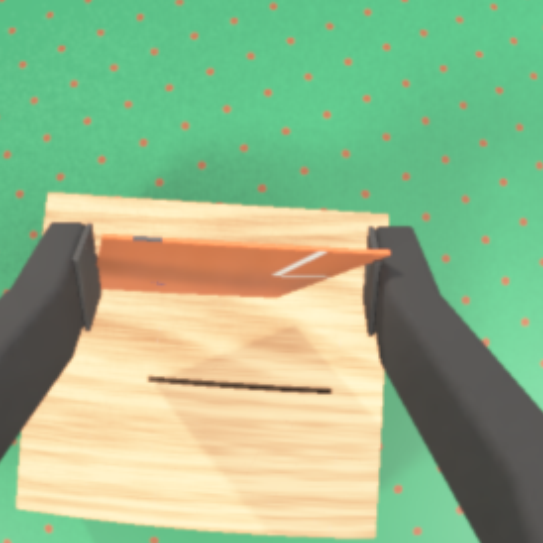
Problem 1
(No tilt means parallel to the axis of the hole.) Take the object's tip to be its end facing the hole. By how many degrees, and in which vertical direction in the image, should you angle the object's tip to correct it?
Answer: 2.3° down
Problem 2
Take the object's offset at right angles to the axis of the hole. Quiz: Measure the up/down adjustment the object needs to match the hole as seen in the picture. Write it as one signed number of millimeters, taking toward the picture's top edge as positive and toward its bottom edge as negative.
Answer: -26.2 mm
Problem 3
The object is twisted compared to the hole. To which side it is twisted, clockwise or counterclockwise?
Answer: Counterclockwise
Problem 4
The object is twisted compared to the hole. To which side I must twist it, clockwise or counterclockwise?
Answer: Clockwise
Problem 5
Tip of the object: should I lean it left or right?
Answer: Right.
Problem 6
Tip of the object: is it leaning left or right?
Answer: Left.
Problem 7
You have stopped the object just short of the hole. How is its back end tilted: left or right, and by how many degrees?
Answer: Right, 13.6°
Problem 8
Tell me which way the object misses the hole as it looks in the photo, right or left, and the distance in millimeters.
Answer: Left, 15.3 millimeters
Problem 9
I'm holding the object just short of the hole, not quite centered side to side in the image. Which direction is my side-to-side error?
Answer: Leftward.
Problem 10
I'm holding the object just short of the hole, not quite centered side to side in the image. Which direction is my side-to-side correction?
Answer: Rightward.
